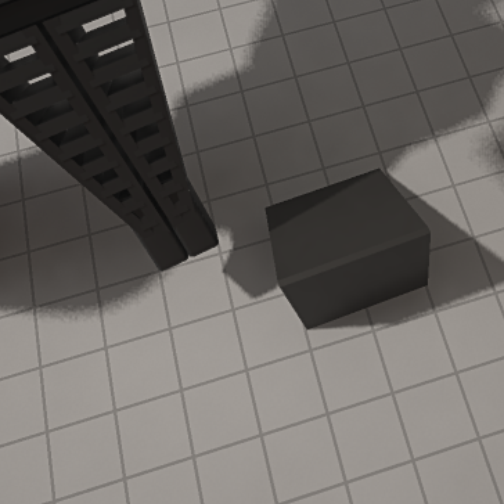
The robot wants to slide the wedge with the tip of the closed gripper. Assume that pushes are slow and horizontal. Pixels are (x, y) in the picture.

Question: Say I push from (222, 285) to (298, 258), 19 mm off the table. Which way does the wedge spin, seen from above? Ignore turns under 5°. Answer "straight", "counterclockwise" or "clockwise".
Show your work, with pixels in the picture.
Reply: In the picture, it goes mostly right.
The center of mass is at (347, 247). Projected to the push's height, it's at (345, 242).
The push's line passes through the center of mass.
Pushing right, through the center of mass, slides it with almost no turn.
Answer: straight
